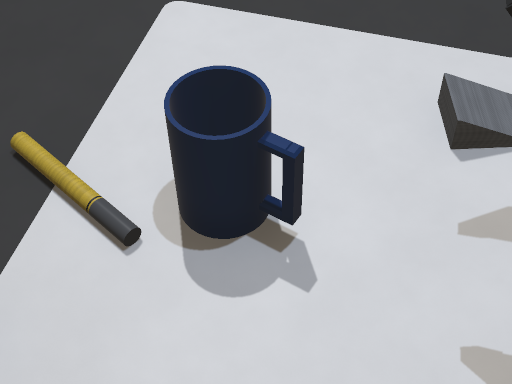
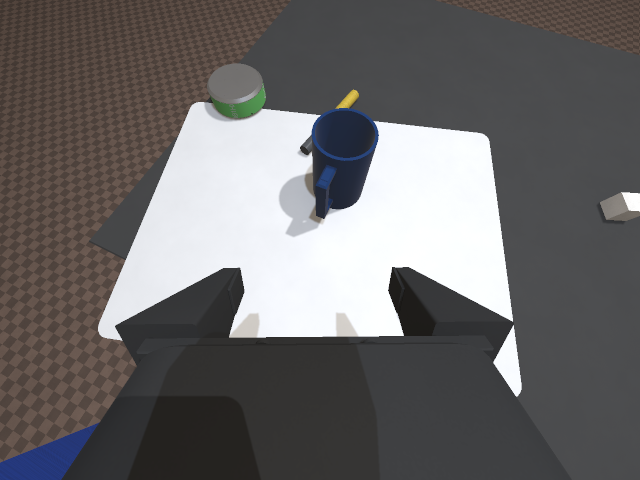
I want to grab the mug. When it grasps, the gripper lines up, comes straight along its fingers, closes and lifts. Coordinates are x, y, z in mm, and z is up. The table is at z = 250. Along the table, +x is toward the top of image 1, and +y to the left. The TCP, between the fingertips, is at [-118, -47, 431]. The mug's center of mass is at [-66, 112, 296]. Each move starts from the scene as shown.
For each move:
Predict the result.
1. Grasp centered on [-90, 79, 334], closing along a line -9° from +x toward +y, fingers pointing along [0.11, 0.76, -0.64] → It's held firmly, and lifts cleanly.
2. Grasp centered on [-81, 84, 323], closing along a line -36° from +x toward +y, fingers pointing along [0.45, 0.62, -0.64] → It's held firmly, and lifts cleanly.
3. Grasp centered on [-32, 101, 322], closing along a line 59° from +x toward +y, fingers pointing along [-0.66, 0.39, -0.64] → A finger catches its edge, and pushes it aside.
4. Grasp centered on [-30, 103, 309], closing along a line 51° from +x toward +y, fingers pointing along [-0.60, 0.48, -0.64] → It slips out as the fingers close.
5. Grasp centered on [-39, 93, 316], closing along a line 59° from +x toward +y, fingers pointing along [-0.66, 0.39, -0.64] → A finger catches its edge, and pushes it aside.
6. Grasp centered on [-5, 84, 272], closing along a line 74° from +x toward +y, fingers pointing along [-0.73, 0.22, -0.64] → The fingers miss it, and close on air.
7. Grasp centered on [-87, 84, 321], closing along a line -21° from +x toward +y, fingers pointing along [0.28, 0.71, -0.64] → It's held firmly, and lifts cleanly.
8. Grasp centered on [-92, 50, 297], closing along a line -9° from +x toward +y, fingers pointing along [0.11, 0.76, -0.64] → The fingers miss it, and close on air.
